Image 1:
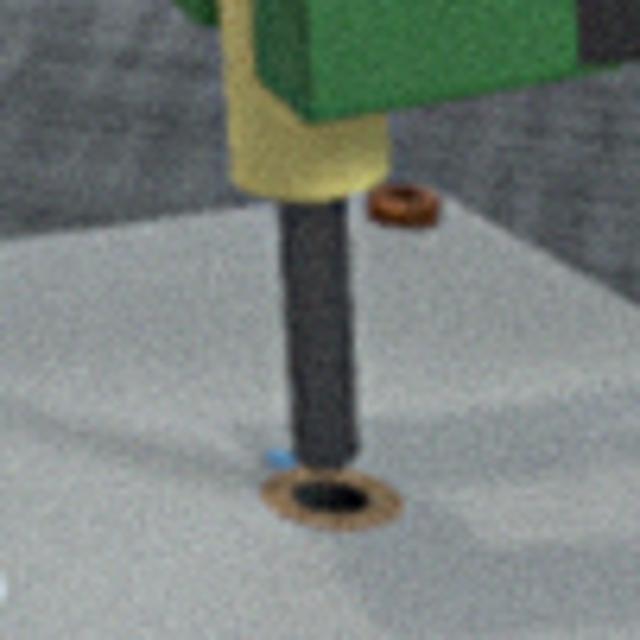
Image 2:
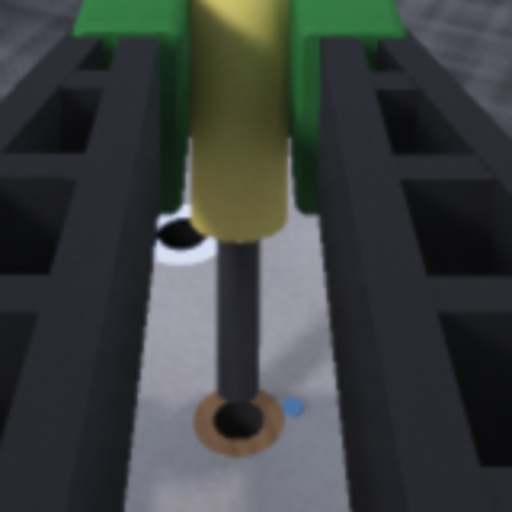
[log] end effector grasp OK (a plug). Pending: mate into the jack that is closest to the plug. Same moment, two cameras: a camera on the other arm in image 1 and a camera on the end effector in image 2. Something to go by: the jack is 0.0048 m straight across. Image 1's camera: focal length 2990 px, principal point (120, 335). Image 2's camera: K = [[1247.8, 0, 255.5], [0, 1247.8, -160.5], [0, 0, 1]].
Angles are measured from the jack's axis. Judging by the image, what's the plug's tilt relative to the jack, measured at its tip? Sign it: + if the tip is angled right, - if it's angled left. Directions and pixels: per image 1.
8.2°

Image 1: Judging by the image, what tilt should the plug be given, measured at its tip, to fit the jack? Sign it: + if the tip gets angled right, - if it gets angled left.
-8.2°

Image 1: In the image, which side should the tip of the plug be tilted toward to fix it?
Left

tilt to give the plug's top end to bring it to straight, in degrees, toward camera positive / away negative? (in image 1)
-2.2°

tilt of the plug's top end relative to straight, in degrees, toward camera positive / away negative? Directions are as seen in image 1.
+2.2°

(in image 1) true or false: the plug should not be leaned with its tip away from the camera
true
